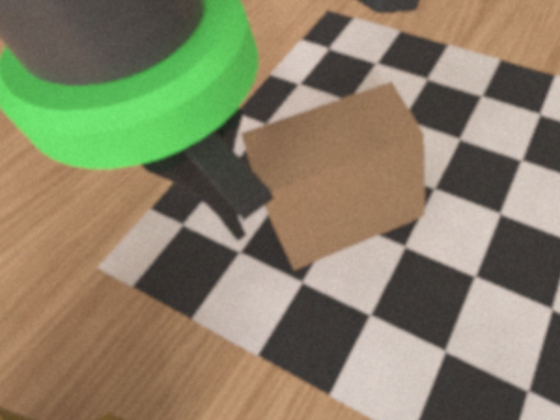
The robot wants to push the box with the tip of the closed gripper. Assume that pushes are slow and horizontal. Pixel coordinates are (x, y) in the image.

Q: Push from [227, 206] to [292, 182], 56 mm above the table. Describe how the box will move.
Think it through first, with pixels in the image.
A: In the image, it goes mostly right.
The center of mass is at [341, 178]. Projected to the push's height, it's at [338, 164].
The push's line passes through the center of mass.
Pushing right, through the center of mass, slides it with almost no turn.
Answer: It slides along with almost no turn.
